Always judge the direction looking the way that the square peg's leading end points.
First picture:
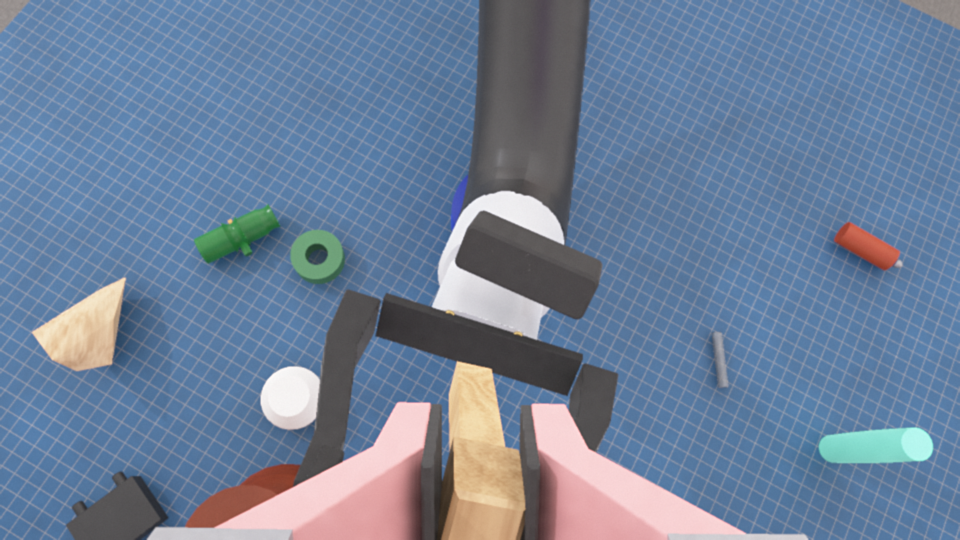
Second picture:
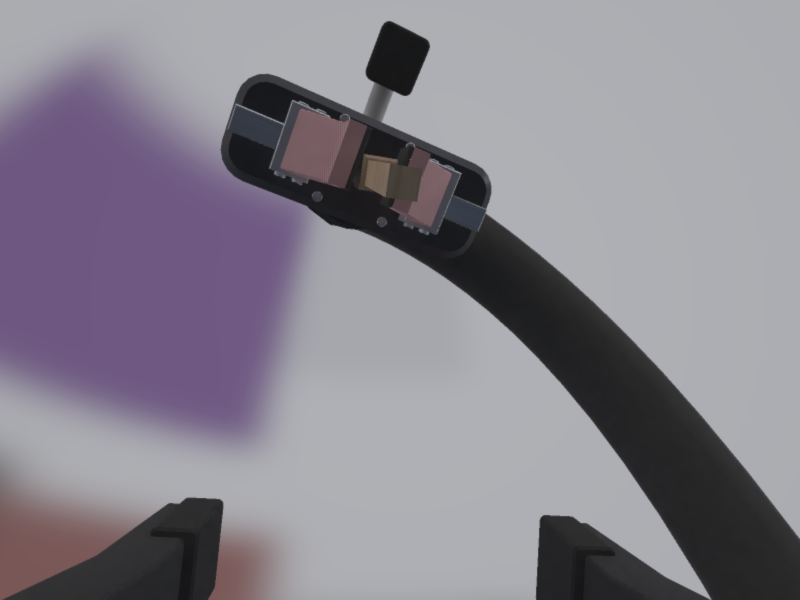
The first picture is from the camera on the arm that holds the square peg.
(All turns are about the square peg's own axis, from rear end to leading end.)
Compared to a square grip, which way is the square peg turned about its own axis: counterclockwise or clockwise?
Clockwise
